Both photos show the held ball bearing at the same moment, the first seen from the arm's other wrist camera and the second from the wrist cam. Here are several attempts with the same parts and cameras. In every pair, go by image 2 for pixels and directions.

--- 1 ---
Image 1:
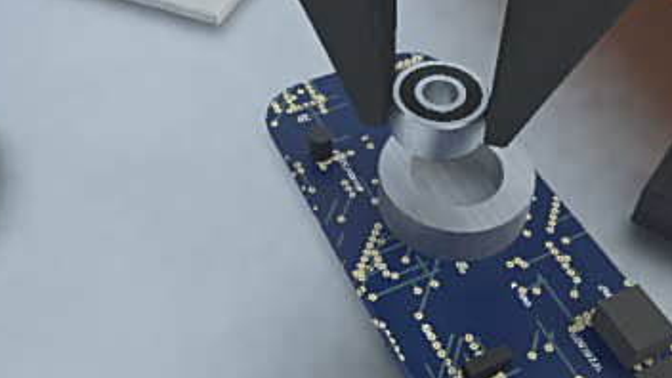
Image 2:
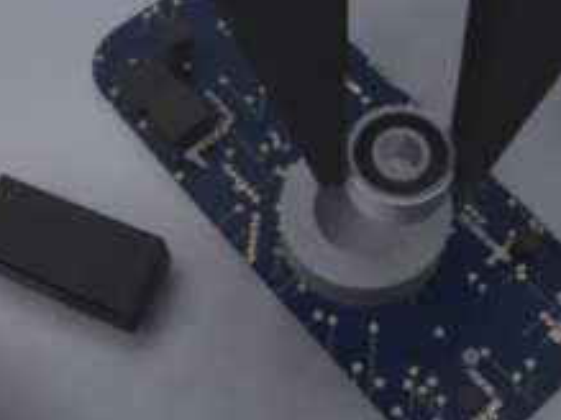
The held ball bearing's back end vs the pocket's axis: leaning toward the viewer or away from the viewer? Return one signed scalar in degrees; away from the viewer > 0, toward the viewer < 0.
0
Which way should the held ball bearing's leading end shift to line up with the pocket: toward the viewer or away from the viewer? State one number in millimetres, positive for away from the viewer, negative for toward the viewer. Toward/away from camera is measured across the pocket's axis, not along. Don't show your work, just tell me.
-1
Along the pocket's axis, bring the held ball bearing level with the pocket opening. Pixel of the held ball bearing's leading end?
[393, 206]
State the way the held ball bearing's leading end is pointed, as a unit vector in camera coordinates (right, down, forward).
[0.03, 0.47, 0.88]
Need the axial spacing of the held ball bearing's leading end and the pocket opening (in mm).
11

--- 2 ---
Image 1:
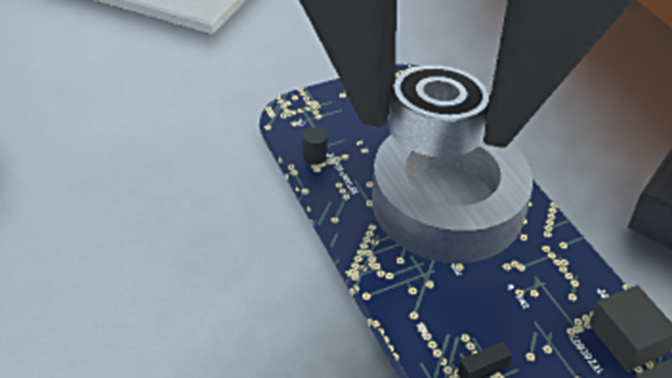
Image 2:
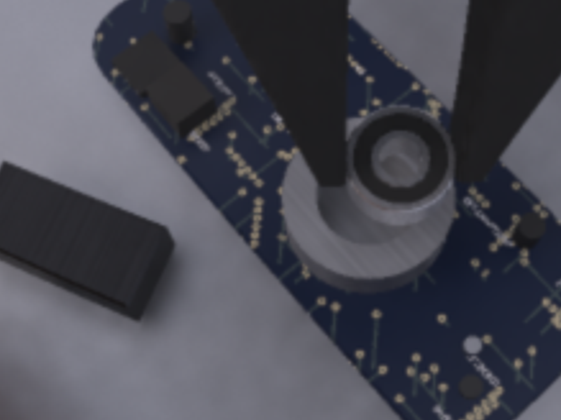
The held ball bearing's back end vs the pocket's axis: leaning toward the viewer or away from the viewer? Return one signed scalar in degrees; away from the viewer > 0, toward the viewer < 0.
-6
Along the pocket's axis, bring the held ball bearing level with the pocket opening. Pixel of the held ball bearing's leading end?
[394, 195]
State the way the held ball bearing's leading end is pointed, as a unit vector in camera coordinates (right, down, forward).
[0.06, 0.31, 0.95]
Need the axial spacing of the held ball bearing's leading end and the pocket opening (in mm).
10

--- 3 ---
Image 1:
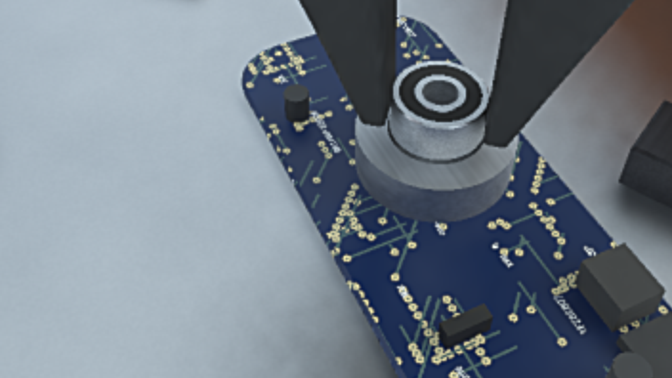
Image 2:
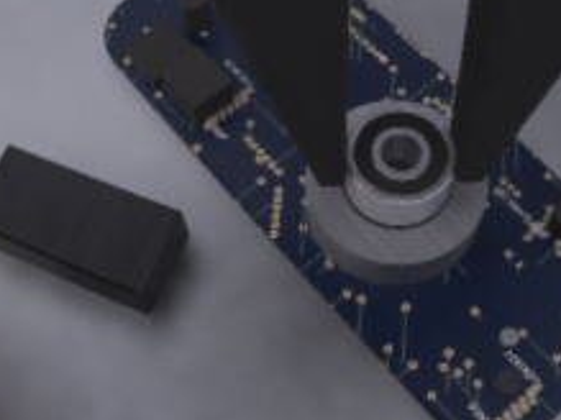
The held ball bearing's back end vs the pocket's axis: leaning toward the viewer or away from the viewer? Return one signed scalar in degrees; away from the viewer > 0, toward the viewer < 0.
0
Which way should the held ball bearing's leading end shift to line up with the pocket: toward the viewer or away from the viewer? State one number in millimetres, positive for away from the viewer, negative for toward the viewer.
0
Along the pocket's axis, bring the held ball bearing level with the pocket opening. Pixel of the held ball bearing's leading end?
[397, 178]
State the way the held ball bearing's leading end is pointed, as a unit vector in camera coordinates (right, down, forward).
[0.03, 0.48, 0.88]
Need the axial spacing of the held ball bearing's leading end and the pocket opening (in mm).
1
